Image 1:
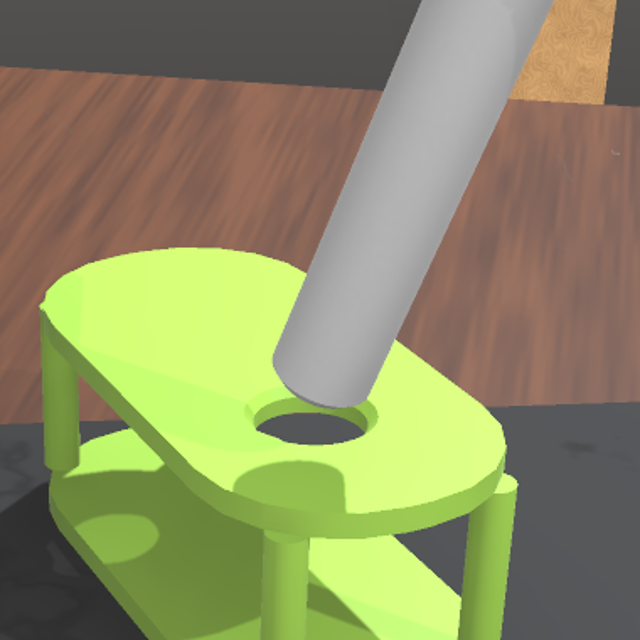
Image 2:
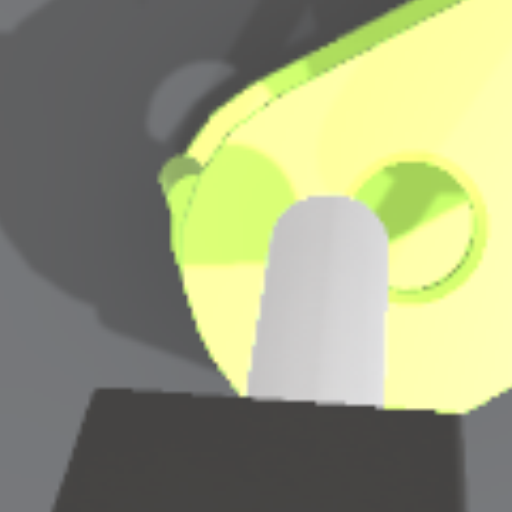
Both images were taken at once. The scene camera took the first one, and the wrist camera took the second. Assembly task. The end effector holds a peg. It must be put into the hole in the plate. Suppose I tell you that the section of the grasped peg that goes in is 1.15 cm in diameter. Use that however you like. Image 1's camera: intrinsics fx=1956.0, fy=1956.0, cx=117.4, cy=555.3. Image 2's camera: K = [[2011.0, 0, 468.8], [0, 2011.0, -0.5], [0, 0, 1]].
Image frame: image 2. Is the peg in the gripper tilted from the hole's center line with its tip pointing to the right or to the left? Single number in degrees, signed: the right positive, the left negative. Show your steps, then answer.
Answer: Tip at (329, 242)
20 mm back along its center line: (320, 339)
If it were straight, that would be at (357, 272)
The difference has a component of 35.4 px to the left
At about 11.45 px/mm, that's 35.4 / 11.45 = 3.1 mm
Its rear end leans asin(3.1 / 20) = 9° that way, so its tip points to the right
So: 9
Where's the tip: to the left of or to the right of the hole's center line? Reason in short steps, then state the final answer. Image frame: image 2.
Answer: Tip at (329, 242), hole at (412, 228)
Gap along the axis ≈ 8.6 mm
Pushed straight in, it lands at (319, 231)
Its miss has a component of 93.0 px to the left
Scale that way ≈ 9.81 px/mm
Offset = 93.0 / 9.81 = 9.5 mm
So: left
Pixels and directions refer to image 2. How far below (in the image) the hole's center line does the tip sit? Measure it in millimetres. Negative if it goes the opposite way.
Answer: 0.1
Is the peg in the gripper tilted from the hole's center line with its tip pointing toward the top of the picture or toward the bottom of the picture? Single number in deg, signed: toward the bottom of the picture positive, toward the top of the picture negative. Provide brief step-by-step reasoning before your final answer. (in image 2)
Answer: Tip at (329, 242)
20 mm back along its center line: (320, 339)
If it were straight, that would be at (357, 272)
The difference has a component of 68.6 px toward the bottom of the picture
At about 11.49 px/mm, that's 68.6 / 11.49 = 6.0 mm
Its rear end leans asin(6.0 / 20) = 17° that way, so its tip points toward the top of the picture
So: -17
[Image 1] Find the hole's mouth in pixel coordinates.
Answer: (311, 413)
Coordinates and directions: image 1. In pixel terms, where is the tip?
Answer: (316, 383)
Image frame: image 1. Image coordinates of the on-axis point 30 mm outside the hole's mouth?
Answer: (322, 167)
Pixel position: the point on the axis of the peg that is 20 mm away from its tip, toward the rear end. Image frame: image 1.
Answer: (383, 234)
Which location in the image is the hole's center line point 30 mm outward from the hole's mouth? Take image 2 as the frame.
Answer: (467, 270)
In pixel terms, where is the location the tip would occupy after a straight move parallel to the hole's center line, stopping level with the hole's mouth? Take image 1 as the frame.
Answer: (313, 452)
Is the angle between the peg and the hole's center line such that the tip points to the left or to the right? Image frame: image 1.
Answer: left
